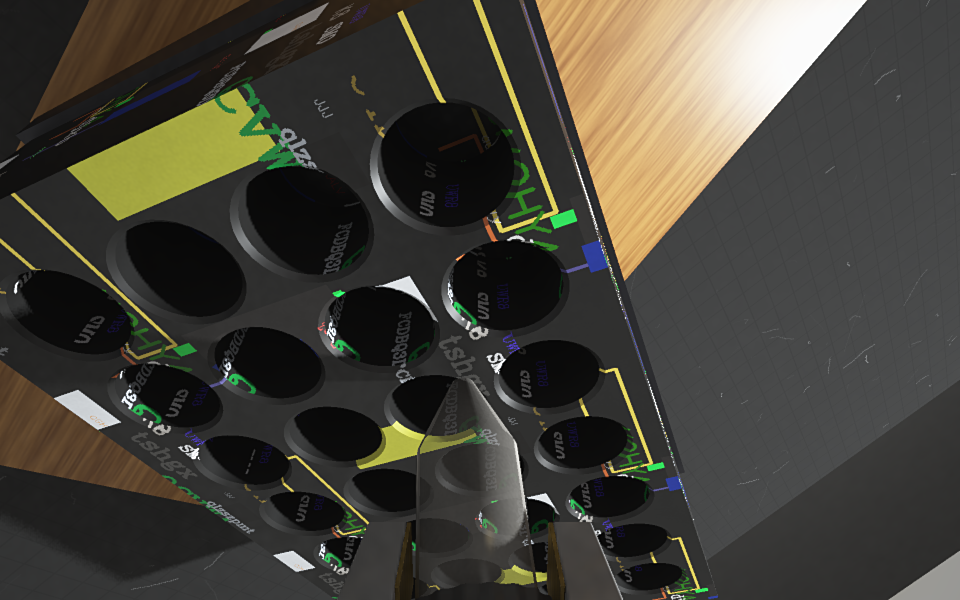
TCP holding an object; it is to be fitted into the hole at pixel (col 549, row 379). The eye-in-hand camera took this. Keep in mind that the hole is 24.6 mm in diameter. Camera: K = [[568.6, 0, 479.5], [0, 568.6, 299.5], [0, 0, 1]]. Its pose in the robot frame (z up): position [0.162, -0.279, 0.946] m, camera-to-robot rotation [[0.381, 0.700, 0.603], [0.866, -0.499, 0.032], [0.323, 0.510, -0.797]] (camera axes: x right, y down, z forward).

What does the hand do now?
Tilt the object's rear end 4 deg left, pivoting on its tip. Shift the object 20.7 mm right and 3.2 mm to the far side. Then guide it straight in.
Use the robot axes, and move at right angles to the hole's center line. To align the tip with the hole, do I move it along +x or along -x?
+x
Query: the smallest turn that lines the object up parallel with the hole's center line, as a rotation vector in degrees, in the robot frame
[3, -1, 0]
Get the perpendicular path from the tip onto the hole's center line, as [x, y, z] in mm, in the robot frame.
[9.5, 17.5, 6.3]
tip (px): (462, 385)
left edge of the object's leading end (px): (451, 386)
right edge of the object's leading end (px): (473, 383)
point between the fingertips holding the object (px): (480, 553)
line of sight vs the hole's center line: 49 deg
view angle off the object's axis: 49 deg
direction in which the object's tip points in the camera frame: [-0.07, -0.65, 0.76]
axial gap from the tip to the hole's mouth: 2.9 mm
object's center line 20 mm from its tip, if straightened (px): (461, 458)
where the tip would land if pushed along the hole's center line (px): (462, 375)
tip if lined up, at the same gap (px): (550, 389)
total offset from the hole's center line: 20.9 mm
